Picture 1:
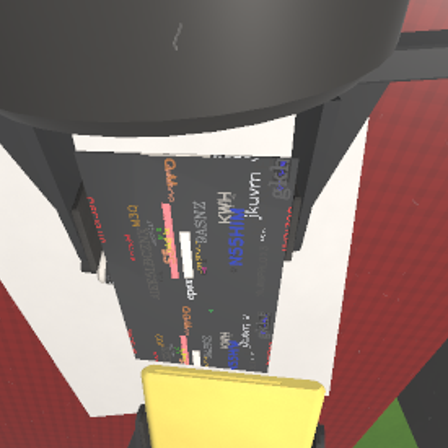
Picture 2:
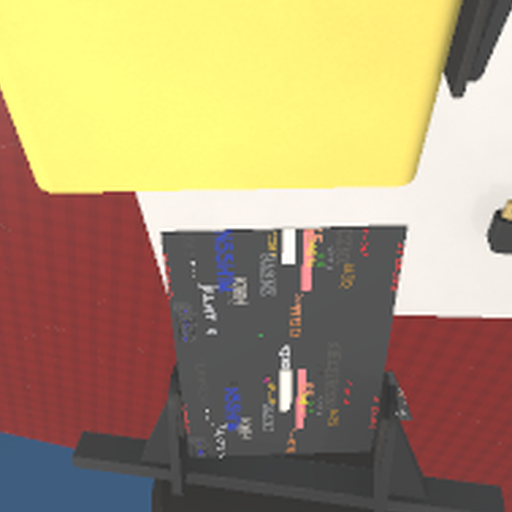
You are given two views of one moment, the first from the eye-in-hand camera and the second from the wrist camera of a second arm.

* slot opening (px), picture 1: (217, 376)
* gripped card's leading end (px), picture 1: (200, 365)
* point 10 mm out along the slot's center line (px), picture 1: (217, 359)
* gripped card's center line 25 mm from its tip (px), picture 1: (196, 324)
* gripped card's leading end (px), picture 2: (284, 228)
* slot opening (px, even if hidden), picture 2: (254, 181)
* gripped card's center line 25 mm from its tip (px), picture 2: (282, 309)
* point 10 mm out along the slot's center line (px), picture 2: (254, 211)
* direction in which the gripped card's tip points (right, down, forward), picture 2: [-0.02, -0.80, -0.59]
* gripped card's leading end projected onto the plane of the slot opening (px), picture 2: (285, 198)
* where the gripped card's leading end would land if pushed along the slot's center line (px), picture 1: (200, 383)
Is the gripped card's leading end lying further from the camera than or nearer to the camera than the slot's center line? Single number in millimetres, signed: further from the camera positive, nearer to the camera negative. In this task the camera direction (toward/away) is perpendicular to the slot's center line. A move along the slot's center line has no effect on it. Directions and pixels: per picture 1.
-4
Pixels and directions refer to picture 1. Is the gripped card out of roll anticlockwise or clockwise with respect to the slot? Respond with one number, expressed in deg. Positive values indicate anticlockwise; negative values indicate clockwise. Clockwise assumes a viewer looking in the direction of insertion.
-1
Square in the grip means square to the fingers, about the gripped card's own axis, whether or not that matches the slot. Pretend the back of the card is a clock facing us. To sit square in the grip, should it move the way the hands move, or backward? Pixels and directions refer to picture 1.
It should move backward, 10°.
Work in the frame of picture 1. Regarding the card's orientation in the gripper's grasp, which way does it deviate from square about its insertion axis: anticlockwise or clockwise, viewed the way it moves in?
Clockwise
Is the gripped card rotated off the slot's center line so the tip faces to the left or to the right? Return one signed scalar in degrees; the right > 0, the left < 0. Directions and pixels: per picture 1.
2
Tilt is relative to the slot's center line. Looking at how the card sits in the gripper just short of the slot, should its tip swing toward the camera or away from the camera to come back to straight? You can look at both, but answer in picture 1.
Its tip should swing 13° toward the camera.
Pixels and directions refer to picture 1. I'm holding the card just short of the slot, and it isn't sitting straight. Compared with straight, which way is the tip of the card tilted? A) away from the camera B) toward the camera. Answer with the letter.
A
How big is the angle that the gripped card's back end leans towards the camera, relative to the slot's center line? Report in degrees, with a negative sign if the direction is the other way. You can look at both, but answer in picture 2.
13
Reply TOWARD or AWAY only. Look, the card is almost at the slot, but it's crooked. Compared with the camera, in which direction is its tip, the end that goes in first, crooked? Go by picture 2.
AWAY
